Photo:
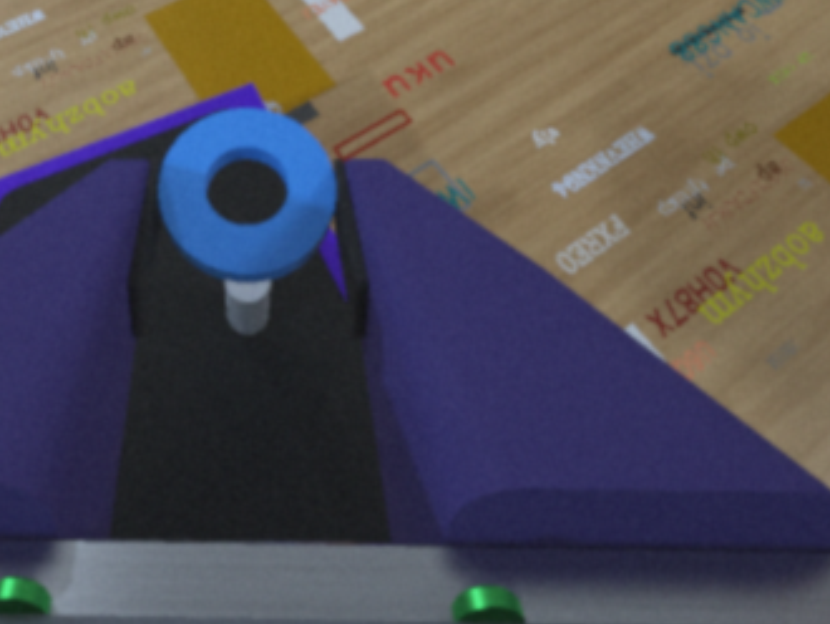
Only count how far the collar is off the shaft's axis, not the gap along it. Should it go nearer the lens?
No
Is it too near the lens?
Yes
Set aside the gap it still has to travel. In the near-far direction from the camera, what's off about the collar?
It's too near the camera.
